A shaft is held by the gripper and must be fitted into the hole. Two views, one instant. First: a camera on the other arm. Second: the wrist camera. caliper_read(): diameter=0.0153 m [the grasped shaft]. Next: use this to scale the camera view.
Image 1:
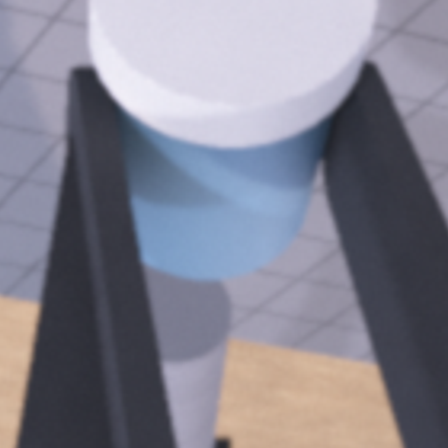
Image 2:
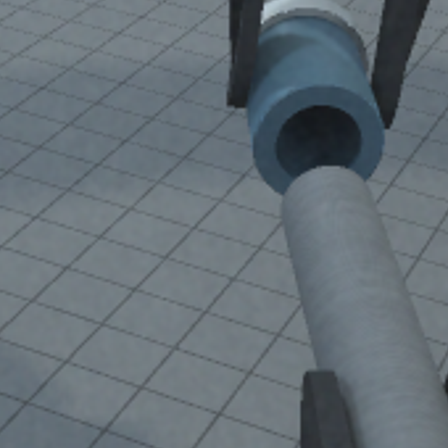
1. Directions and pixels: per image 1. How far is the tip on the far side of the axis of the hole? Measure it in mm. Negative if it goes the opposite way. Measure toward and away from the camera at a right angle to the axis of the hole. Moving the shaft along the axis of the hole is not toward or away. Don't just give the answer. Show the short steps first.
Image 1: tip at x=171, y=309, hole at x=202, y=187
Image 2: tip at x=326, y=209, hole at x=318, y=145
Let g be the gap along the axis, d the offset away from image 1's camera, and s the offset to the right in image 1
s ≈ -1.7 mm
In image 1 it looks 16.1 mm out along the axis: 0.48 g - 0.88 d - 0.01 s = 16.1
In image 2 it looks 10.4 mm out along the axis: 0.44 g + 0.88 d + 0.19 s = 10.4
Solving: g = 29.1 mm, d = -2.4 mm
So: -2.4
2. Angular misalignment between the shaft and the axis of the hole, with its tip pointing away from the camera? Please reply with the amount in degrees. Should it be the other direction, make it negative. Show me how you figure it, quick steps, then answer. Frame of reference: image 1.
Tip at x=171, y=309
20 mm back along its center line: x=166, y=374
If it were straight, that would be at x=164, y=368
The difference has a component of 5.3 px toward the camera
At about 6.7 px/mm, that's 5.3 / 6.7 = 0.8 mm
Its back end leans asin(0.8 / 20) = 2° that way, so its tip points away from the camera
So: 2
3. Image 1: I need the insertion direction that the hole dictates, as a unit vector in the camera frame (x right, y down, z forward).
[-0.11, -0.50, -0.86]
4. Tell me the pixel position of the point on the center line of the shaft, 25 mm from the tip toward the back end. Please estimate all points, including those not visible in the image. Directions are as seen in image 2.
x=348, y=281
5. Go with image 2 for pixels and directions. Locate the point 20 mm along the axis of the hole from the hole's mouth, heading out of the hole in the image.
x=331, y=196
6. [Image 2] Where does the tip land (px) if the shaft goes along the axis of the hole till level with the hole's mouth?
x=309, y=133
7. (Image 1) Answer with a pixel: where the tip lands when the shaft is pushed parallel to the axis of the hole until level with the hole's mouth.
x=185, y=204
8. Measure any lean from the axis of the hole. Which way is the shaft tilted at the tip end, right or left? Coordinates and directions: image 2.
Left
